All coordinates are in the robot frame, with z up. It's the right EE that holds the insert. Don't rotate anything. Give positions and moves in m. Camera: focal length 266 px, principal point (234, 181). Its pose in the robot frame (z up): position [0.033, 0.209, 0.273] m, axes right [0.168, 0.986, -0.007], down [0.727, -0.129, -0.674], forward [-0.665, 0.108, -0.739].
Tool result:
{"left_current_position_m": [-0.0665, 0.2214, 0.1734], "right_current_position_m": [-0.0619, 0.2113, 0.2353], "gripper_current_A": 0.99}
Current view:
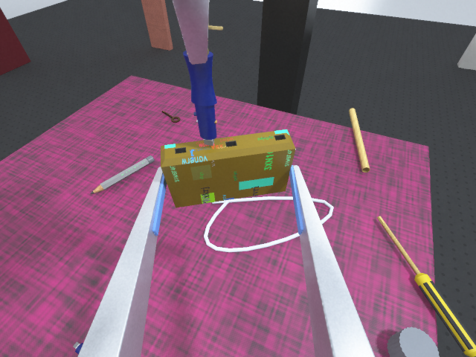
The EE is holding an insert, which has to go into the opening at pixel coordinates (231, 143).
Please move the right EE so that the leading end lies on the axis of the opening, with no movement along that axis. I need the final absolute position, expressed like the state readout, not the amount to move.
[-0.0613, 0.2215, 0.2355]
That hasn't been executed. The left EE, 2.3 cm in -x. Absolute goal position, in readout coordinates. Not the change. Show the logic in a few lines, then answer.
Now at [-0.0665, 0.2214, 0.1734]
Move by [-0.0230, 0.0000, 0.0000]
x: -0.0665 - 0.0230 = -0.0895
y: 0.2214 + 0.0000 = 0.2214
z: 0.1734 + 0.0000 = 0.1734
Final answer: [-0.0895, 0.2214, 0.1734]
